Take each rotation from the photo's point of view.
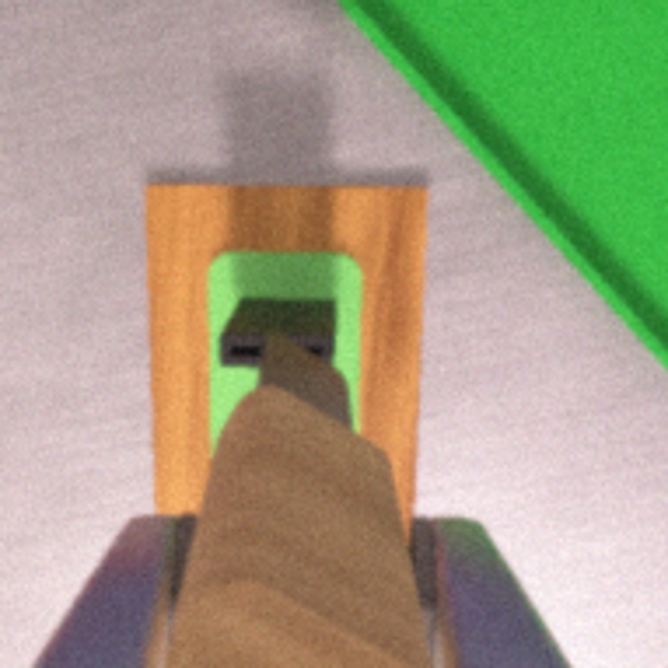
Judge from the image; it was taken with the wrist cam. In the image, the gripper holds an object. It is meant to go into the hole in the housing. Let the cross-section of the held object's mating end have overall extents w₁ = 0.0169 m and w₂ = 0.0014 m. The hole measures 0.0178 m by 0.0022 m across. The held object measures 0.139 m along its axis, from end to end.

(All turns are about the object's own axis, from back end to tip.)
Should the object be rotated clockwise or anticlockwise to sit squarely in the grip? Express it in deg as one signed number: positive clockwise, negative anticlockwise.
-31
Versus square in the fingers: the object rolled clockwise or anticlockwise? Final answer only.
Clockwise
